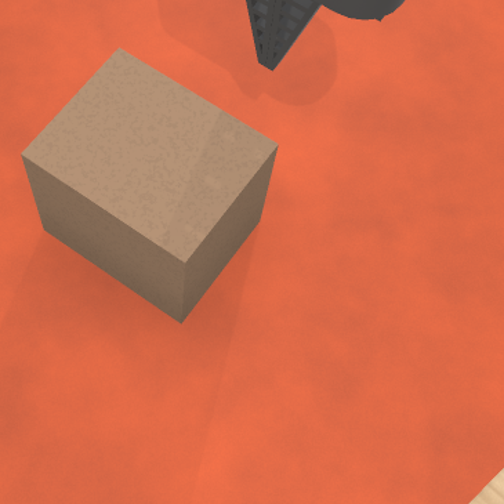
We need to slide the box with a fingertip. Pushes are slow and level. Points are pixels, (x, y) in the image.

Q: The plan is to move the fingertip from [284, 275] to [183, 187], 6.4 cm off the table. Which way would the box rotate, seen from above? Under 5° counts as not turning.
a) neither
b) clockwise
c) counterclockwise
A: a
